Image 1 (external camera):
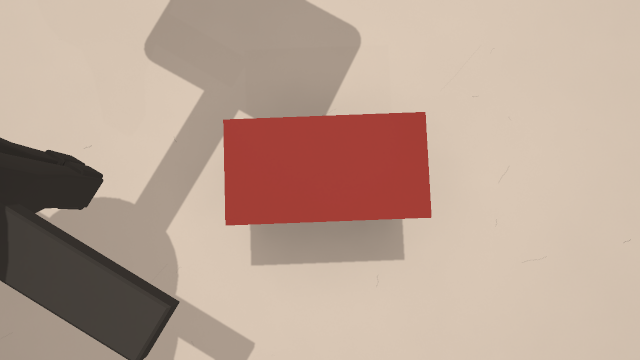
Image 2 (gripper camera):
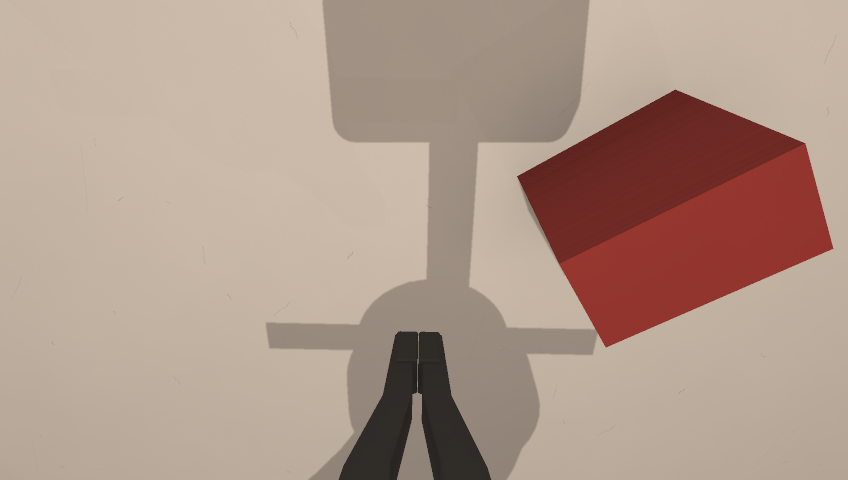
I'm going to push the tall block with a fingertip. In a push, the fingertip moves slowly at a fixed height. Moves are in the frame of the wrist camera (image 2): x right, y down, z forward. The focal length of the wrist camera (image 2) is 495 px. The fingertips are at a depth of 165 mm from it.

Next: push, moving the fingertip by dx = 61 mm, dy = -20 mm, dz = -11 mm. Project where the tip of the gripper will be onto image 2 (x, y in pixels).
(612, 291)

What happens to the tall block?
It slides, and turns counterclockwise by about 15° (seen from above).

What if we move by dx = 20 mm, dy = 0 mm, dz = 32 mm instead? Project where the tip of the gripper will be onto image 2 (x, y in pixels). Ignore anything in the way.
(468, 330)
